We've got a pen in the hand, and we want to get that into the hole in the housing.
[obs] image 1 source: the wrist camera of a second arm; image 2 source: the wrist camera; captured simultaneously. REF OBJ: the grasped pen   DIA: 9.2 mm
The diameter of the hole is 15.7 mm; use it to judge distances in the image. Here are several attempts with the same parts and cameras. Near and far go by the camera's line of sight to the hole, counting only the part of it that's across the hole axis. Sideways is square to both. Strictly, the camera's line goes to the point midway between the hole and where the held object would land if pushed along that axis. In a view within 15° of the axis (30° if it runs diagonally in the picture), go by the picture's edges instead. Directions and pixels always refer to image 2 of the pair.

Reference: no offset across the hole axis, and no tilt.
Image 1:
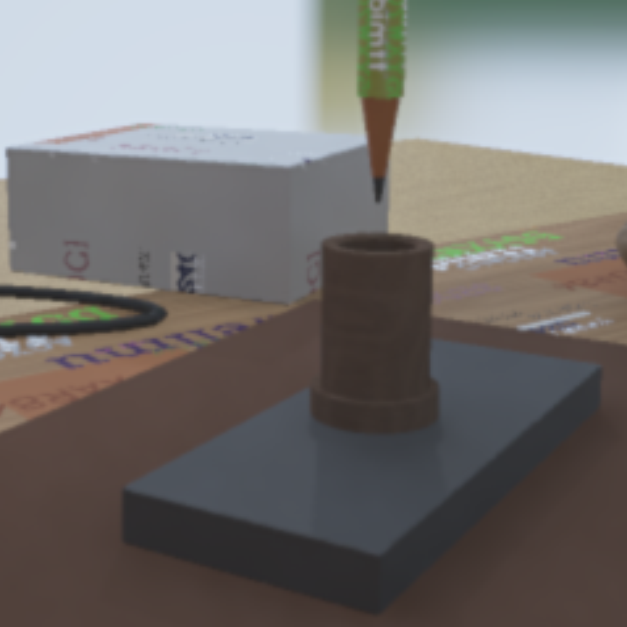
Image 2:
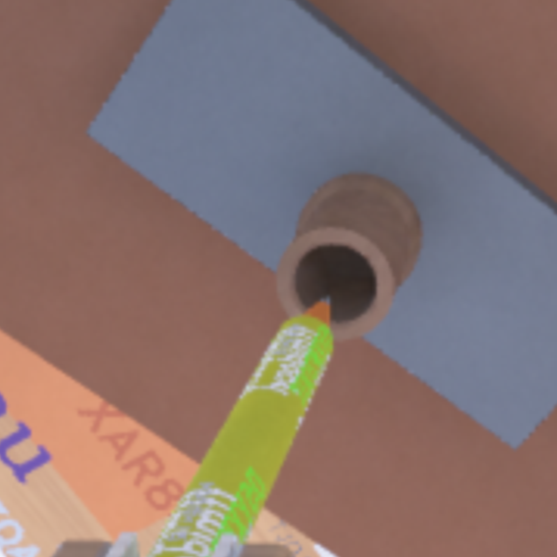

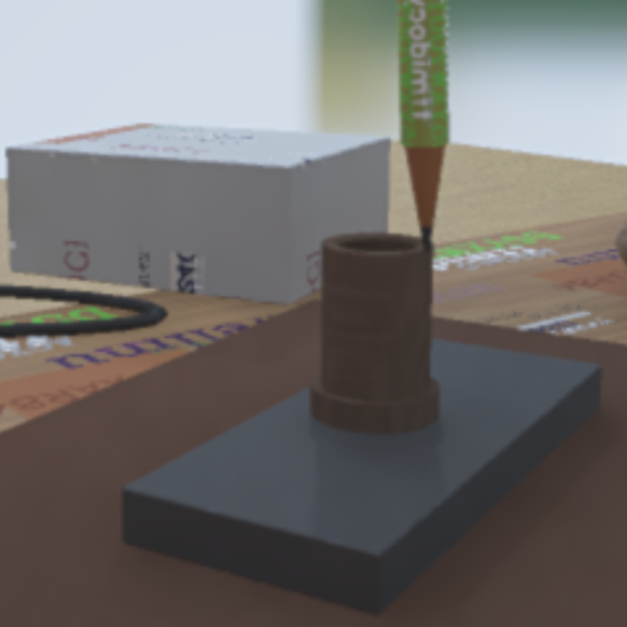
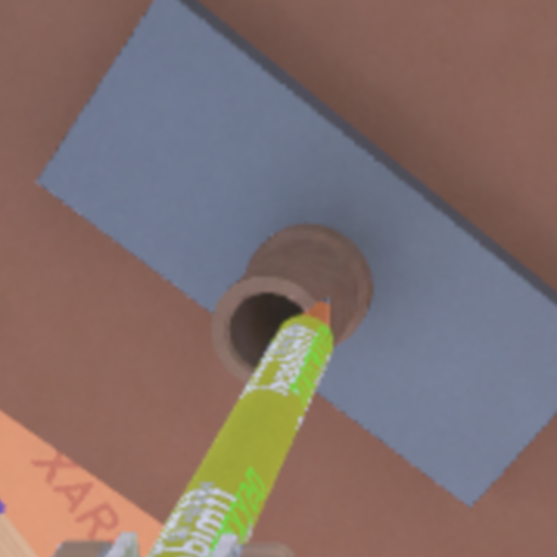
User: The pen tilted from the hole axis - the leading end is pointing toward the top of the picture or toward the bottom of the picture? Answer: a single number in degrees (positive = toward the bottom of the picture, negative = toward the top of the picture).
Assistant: -3
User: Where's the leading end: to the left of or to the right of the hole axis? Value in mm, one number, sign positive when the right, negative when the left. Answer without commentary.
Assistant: 11
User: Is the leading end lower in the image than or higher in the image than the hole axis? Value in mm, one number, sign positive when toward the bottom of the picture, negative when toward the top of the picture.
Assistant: -7
